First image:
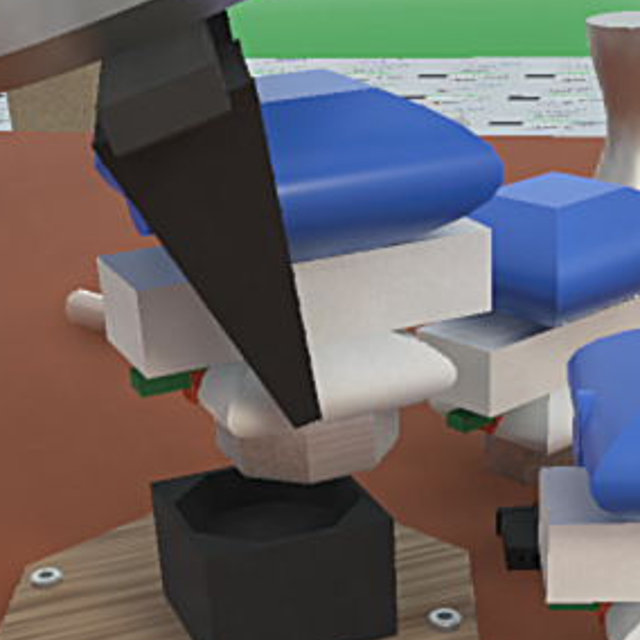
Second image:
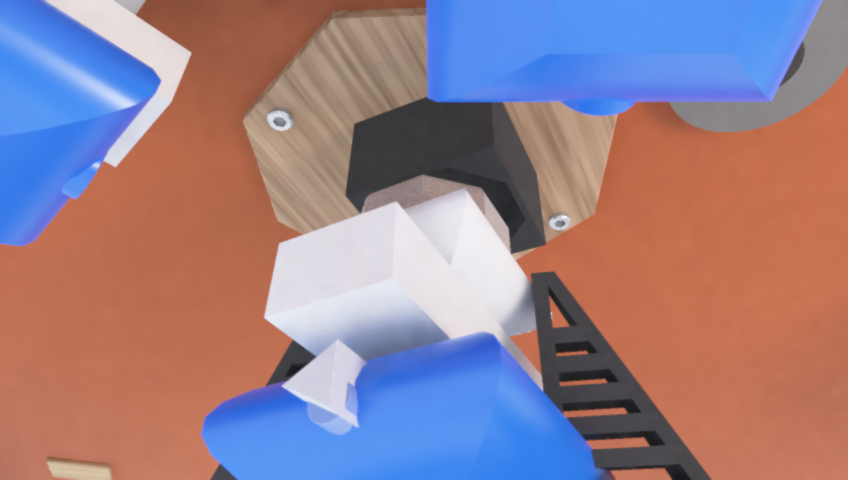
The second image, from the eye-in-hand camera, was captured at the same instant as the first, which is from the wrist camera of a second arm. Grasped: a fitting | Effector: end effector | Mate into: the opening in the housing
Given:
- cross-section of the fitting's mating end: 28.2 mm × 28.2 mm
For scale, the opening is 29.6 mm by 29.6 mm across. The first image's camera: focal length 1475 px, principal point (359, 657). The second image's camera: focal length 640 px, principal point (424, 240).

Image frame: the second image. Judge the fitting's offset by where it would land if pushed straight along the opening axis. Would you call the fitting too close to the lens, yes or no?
Yes
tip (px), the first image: (308, 447)
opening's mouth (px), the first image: (267, 499)
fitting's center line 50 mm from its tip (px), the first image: (288, 138)
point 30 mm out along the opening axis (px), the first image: (253, 326)
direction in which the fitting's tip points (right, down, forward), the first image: [0.04, 0.85, 0.52]
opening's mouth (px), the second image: (449, 221)
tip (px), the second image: (430, 226)
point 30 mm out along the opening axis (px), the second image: (451, 345)
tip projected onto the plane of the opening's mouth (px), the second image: (430, 198)
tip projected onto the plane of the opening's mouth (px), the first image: (311, 488)
